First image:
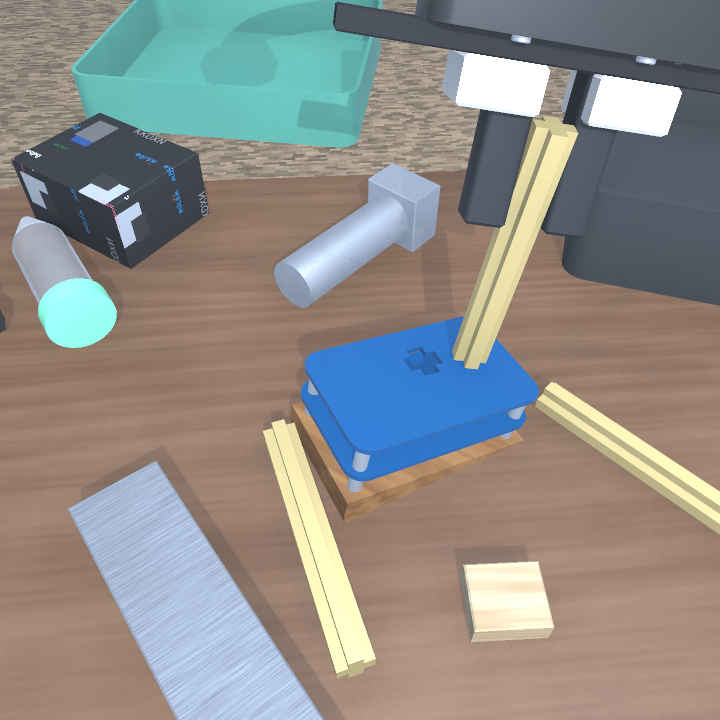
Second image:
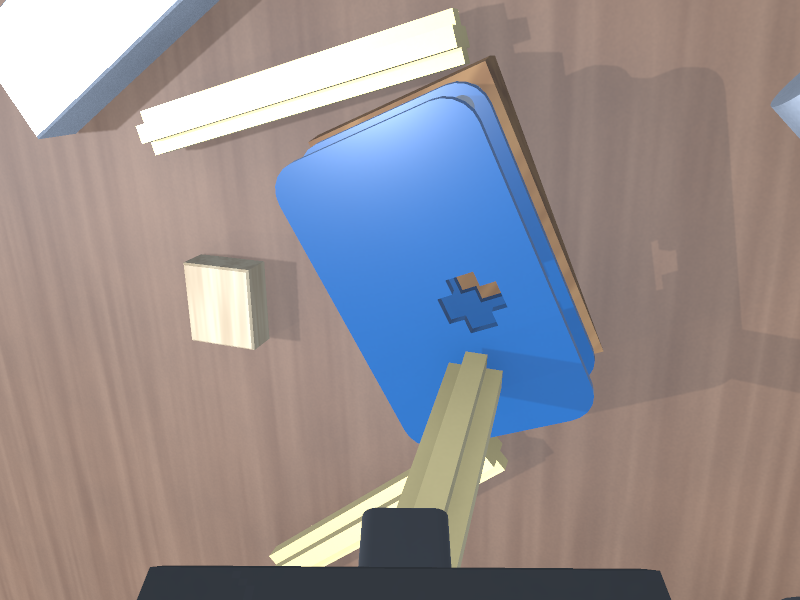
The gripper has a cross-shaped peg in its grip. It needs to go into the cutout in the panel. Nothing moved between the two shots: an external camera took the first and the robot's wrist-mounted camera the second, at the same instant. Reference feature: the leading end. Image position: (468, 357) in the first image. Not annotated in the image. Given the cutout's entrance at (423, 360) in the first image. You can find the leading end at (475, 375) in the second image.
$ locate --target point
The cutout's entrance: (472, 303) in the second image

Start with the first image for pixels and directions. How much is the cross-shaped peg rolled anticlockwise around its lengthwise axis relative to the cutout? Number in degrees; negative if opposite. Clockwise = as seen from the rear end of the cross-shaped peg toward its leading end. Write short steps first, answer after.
Across its leading end, its midline runs from (453, 355) to (484, 358)
Matched to the cutout, that would run from (455, 360) to (482, 353)
So it's rolled about 27° clockwise
Final answer: -27
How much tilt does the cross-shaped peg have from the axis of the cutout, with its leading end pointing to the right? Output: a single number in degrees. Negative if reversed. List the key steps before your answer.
Leading end at (468, 357)
50 mm back along its center line: (510, 245)
If it were straight, that would be at (510, 245)
The difference has a component of 0.3 px to the right
At about 3.16 px/mm, that's 0.3 / 3.16 = 0.1 mm
Its rear end leans asin(0.1 / 50) = 0° that way
Final answer: 0
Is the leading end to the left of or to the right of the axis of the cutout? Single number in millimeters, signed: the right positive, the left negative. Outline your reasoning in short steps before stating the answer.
Leading end at (468, 357), cutout at (423, 360)
Gap along the axis ≈ 2.4 mm
Pushed straight in, it lands at (467, 361)
Its miss has a component of 42.1 px to the right
Scale that way ≈ 2.72 px/mm
Offset = 42.1 / 2.72 = 15.5 mm
Final answer: 15.5
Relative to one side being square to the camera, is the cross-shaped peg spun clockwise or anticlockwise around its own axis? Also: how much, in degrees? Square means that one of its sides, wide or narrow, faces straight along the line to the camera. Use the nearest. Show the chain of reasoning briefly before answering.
Across its leading end, its midline runs from (453, 355) to (484, 358)
Square to the camera, that would run from (453, 351) to (484, 362)
So it's rolled about 21° anticlockwise
Final answer: Anticlockwise, 21°
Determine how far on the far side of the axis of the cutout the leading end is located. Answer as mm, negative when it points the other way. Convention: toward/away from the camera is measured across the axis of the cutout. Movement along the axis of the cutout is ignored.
7.5
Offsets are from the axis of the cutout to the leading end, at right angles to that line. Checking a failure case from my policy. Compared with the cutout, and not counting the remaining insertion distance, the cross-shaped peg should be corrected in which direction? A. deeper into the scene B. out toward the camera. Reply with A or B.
B
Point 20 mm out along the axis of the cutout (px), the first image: (435, 319)
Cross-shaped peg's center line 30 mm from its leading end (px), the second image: (448, 467)
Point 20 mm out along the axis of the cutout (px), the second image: (454, 353)
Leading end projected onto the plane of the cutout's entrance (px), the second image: (476, 369)
